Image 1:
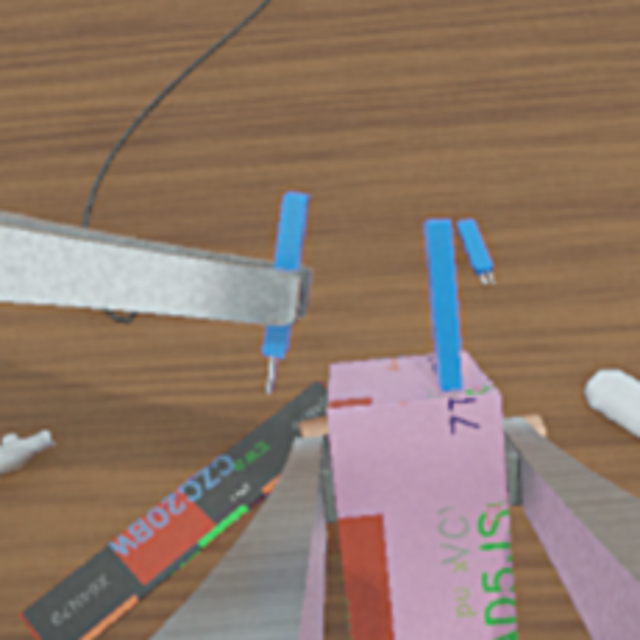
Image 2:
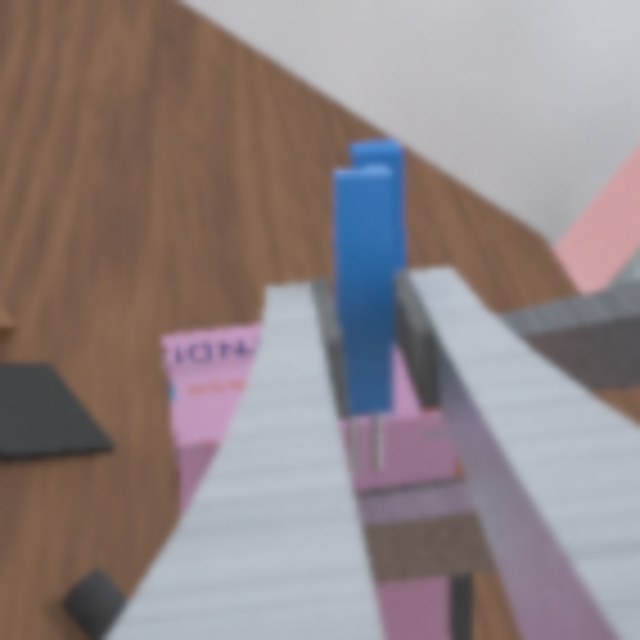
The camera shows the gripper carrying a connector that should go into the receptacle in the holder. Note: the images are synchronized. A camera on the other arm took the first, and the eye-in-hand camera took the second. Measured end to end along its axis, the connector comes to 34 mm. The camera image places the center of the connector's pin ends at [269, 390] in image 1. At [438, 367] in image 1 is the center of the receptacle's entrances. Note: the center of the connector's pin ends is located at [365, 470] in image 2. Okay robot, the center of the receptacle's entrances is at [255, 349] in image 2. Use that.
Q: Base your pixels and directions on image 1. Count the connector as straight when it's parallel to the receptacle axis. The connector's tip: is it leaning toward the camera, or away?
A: away
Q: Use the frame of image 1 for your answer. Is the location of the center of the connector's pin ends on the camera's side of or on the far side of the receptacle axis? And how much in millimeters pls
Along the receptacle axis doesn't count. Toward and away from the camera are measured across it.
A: camera's side, 8 mm
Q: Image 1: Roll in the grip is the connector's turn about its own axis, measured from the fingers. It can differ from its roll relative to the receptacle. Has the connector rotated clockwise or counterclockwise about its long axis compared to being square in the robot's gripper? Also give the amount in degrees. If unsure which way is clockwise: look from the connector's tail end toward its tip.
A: Unclear from this view: somewhere between 14.0° clockwise and 25.0° counterclockwise. A closer look or another angle would help.
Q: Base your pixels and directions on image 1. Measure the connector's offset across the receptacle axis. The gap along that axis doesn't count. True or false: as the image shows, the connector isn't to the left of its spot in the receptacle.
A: False
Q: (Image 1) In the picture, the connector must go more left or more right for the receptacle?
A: More right
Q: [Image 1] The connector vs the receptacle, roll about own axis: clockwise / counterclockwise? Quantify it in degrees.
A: Unclear from this view: somewhere between 20.0° clockwise and 19.0° counterclockwise. I'd look again from closer, or from another side.
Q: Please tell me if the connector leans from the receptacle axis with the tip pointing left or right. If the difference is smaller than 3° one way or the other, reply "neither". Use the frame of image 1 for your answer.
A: left
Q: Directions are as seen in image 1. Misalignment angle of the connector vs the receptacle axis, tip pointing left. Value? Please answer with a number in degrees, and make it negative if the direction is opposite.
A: 14.2
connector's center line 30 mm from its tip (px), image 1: [294, 217]
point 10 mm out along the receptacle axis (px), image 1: [434, 312]
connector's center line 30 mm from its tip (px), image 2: [362, 204]
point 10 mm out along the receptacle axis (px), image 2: [250, 281]
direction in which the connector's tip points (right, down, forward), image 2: [0.02, 0.99, 0.13]
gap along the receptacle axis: 0 mm
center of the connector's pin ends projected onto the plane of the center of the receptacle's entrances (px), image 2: [365, 473]
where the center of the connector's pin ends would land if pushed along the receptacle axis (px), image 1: [270, 393]
